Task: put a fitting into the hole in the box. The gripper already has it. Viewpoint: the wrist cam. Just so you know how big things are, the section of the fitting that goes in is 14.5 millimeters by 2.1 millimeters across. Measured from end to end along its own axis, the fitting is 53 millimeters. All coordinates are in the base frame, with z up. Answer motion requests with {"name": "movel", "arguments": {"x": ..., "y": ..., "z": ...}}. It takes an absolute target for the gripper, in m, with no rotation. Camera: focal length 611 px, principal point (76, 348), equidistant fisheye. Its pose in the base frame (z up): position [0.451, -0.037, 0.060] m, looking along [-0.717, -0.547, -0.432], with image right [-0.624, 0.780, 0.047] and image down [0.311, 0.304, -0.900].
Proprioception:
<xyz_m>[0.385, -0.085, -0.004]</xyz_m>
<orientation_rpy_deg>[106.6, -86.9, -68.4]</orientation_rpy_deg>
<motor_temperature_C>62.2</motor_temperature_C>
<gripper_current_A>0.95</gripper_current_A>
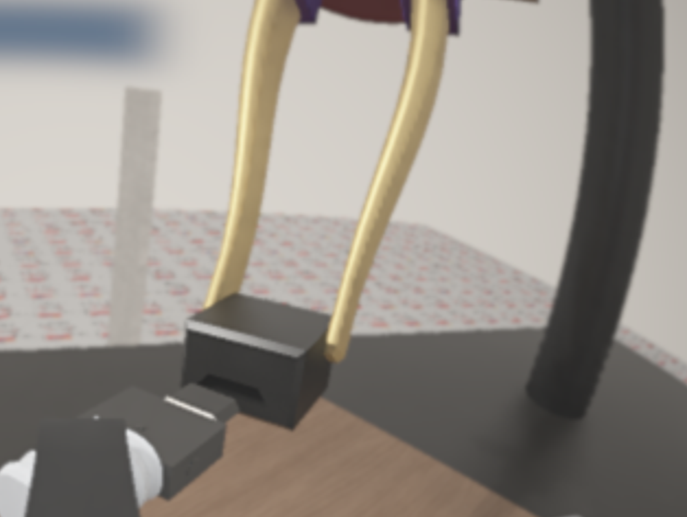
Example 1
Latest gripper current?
0.95 A
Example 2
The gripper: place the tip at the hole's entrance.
{"name": "movel", "arguments": {"x": 0.379, "y": -0.083, "z": -0.004}}
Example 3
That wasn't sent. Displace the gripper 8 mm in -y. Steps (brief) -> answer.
Now at [0.385, -0.085, -0.004]
Move by [0.000, -0.008, 0.000]
x: 0.385 + 0.000 = 0.385
y: -0.085 - 0.008 = -0.093
z: -0.004 + 0.000 = -0.004
Final answer: {"name": "movel", "arguments": {"x": 0.385, "y": -0.093, "z": -0.004}}
